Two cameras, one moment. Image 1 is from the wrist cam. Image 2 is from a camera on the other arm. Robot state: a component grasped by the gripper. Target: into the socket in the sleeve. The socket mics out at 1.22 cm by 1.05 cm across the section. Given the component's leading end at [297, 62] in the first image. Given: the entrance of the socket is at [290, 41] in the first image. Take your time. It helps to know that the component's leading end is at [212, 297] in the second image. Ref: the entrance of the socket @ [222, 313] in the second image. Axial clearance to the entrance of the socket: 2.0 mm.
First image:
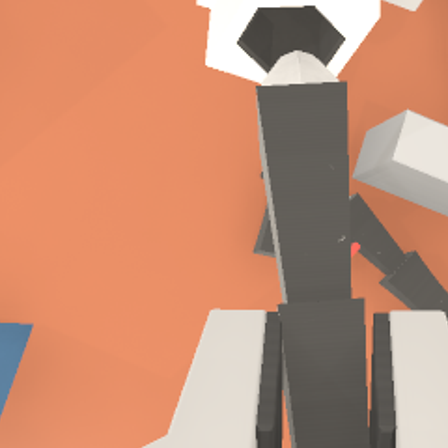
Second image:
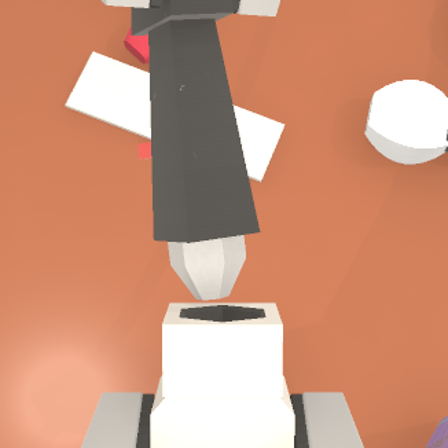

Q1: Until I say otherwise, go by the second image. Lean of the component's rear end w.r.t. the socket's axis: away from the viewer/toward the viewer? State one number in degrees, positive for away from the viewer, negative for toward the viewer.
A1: 1

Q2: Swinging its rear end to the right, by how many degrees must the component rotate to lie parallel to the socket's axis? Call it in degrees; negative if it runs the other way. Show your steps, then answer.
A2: Tip at [212, 297]
30 mm back along its center line: [186, 76]
If it were straight, that would be at [212, 74]
The difference has a component of 25.4 px to the left
At about 7.51 px/mm, that's 25.4 / 7.51 = 3.4 mm
Its rear end leans asin(3.4 / 30) = 7° that way, so its tip points to the right
Answer: 7

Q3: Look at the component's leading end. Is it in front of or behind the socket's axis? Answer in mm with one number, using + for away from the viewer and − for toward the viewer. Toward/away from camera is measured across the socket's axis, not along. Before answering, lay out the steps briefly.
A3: The second image: tip at [212, 297], socket at [222, 313]
The first image: tip at [297, 62], socket at [290, 41]
Let g be the gap along the axis, d the offset away from the second image's camera, and s the offset to the right in the second image
s ≈ -1.4 mm
In the second image it looks 2.1 mm out along the axis: 0.98 g + 0.18 d = 2.1
In the first image it looks 2.5 mm out along the axis: 0.72 g + 0.64 d - 0.26 s = 2.5
Solving: g = 1.9 mm, d = 1.2 mm
Answer: 1.2

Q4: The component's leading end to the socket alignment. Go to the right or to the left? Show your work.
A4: Tip at [212, 297], socket at [222, 313]
Gap along the axis ≈ 2.0 mm
Pushed straight in, it lands at [212, 311]
Its miss has a component of 10.0 px to the left
Scale that way ≈ 7.3 px/mm
Offset = 10.0 / 7.3 = 1.4 mm
Answer: Right
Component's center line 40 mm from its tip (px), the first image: [323, 363]
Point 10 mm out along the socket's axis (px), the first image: [288, 103]
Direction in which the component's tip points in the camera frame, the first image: [-0.11, -0.81, 0.58]
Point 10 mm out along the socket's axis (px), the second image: [222, 240]
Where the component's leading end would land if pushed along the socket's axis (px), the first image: [297, 50]
